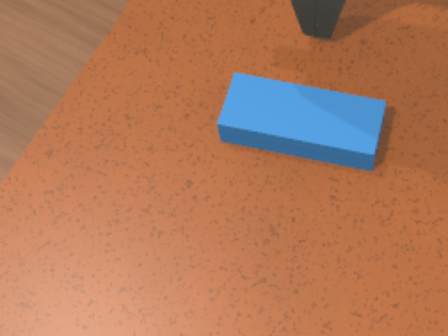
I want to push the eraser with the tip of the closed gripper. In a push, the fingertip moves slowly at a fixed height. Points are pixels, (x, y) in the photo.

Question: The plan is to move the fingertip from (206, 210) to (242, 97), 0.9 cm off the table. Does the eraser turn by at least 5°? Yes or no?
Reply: Yes
